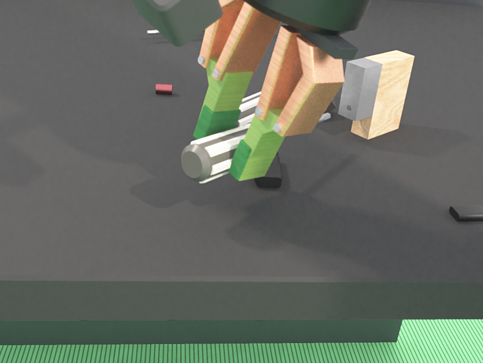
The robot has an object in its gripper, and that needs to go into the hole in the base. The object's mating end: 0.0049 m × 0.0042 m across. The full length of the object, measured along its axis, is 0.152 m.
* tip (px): (328, 115)
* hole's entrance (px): (348, 108)
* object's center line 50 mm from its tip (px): (291, 128)
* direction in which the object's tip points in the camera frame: [0.60, -0.26, 0.75]
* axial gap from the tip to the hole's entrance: 24 mm
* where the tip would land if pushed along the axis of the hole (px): (348, 109)
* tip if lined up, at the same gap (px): (327, 114)
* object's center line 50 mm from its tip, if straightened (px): (280, 130)
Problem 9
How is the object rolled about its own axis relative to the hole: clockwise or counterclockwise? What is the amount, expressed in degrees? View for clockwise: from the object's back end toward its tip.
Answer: Can't tell exactly from this view: somewhere between 49° clockwise and 2° clockwise. I'd look again from closer, or from another side.
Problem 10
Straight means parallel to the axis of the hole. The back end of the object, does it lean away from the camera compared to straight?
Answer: No
